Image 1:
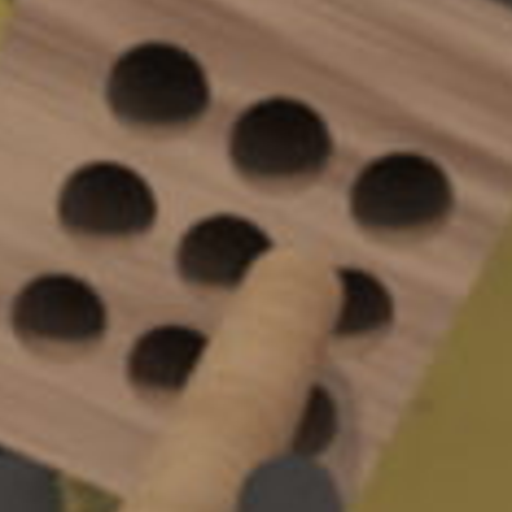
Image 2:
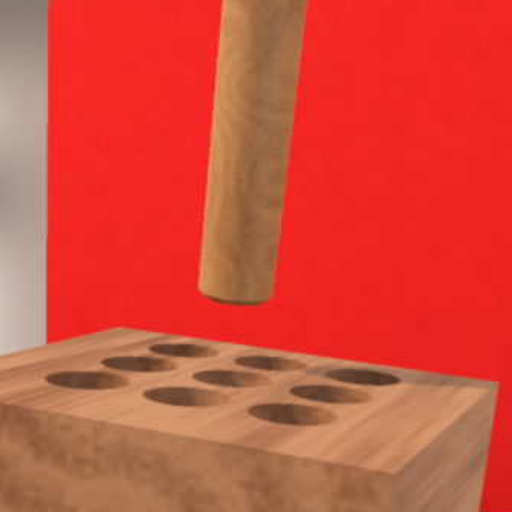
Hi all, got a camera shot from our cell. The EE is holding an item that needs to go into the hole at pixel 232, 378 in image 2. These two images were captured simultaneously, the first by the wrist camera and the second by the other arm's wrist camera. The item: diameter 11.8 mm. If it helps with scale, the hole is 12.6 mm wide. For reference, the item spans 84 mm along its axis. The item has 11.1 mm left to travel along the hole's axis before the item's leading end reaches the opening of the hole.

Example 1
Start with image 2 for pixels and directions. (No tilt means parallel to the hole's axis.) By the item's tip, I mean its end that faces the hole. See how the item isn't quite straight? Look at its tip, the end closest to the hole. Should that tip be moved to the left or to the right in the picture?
Right
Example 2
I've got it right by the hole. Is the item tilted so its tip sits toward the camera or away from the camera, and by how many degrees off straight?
Tip away from the camera, 7°
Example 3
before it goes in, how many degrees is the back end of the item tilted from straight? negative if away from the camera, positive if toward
+7°
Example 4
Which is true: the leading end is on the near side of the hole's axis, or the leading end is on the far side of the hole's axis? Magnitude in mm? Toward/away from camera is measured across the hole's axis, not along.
far side, 9 mm
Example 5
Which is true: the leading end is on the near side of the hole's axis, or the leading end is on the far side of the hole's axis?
far side
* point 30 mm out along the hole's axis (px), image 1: (204,349)
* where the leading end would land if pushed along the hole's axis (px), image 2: (230,367)
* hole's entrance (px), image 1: (225,261)
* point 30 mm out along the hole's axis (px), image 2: (246,173)
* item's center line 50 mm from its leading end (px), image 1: (205,483)
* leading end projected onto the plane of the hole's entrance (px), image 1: (298,261)
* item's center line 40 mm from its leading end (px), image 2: (263,17)
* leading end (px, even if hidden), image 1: (294,291)
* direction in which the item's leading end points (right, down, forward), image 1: [0.24, -0.42, 0.87]
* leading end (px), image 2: (234,297)
